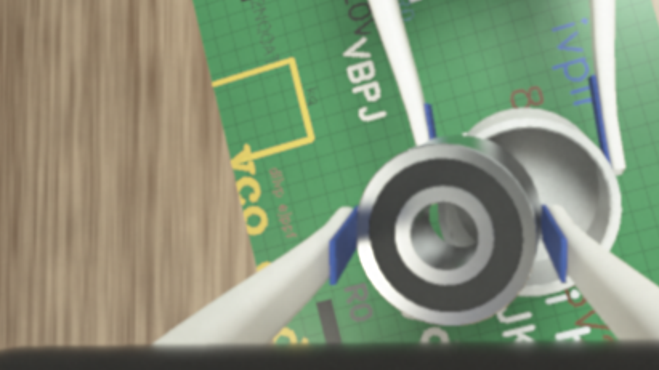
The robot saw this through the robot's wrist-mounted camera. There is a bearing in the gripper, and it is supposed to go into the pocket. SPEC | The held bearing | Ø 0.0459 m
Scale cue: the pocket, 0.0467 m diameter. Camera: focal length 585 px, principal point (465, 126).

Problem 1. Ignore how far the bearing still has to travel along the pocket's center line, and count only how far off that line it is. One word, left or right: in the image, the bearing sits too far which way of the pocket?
left
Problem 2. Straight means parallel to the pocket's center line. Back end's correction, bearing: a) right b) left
a
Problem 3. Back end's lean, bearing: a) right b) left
b
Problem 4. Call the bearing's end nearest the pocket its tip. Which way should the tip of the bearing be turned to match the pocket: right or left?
Left
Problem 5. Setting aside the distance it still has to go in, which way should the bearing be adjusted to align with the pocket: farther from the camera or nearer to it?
Nearer
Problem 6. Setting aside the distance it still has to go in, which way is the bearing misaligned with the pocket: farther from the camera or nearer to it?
Farther
